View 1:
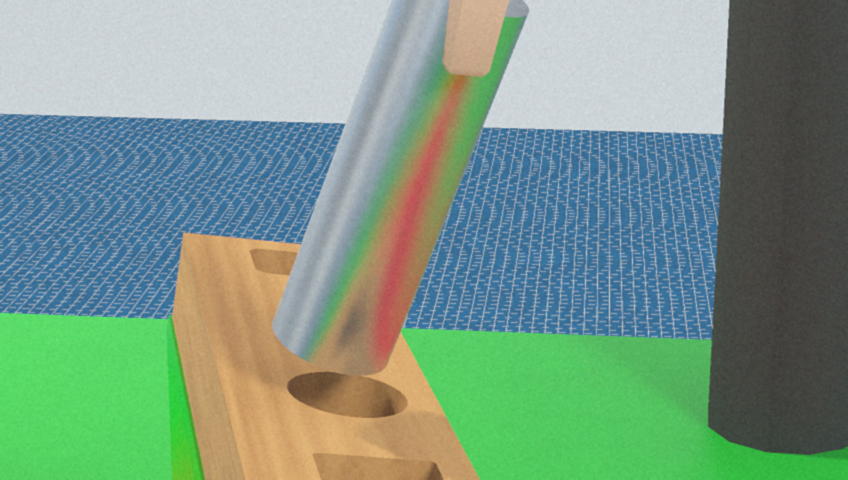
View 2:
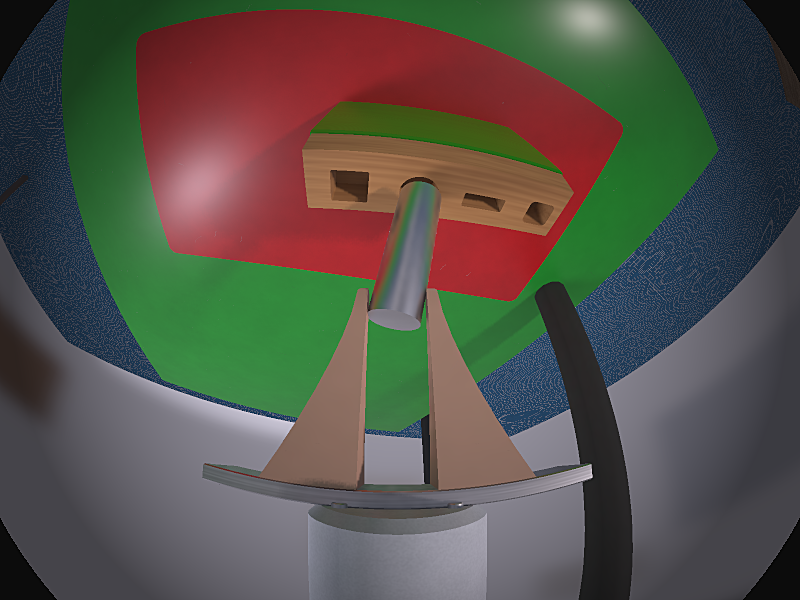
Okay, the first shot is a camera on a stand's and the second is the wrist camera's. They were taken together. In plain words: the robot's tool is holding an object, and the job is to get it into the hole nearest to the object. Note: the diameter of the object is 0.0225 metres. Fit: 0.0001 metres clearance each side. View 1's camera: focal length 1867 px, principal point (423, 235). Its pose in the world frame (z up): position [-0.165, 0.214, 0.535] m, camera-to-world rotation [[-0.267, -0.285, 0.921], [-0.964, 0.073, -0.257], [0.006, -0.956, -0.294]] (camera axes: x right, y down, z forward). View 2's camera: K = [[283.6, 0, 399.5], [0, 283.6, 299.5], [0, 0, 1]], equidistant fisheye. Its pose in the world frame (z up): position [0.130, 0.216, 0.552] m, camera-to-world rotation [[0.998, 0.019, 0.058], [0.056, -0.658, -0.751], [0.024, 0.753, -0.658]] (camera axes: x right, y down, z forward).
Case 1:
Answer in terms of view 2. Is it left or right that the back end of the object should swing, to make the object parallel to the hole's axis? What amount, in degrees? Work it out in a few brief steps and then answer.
Leading end at (420, 197)
50 mm back along its center line: (403, 275)
If it were straight, that would be at (426, 269)
The difference has a component of 24.5 px left
At about 2.32 px/mm, that's 24.5 / 2.32 = 10.6 mm
Its back end leans asin(10.6 / 50) = 12° that way, so its leading end points right
Answer: 12 degrees right

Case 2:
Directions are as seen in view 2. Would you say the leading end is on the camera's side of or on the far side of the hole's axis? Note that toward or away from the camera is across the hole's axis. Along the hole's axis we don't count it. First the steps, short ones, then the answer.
View 2: leading end at (420, 197), hole at (418, 193)
View 1: leading end at (330, 341), hole at (347, 394)
Let g be the gap along the axis, d the offset away from view 2's camera, and s the offset to the right in view 2
s ≈ 0.9 mm
In view 2 it looks 2.3 mm out along the axis: 0.59 g + 0.81 d = 2.3
In view 1 it looks 9.1 mm out along the axis: 0.94 g + 0.16 d + 0.31 s = 9.1
Solving: g = 10.2 mm, d = -4.6 mm
Answer: Camera's side

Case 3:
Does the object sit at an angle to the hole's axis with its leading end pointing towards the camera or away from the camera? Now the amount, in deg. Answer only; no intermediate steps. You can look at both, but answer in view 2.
6 degrees towards
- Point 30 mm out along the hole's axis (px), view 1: (372, 240)
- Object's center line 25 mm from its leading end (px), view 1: (376, 223)
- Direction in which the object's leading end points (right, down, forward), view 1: [-0.34, 0.86, 0.38]
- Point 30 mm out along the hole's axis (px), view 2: (421, 228)
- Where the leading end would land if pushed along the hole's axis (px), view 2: (419, 186)
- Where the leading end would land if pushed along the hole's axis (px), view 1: (322, 392)
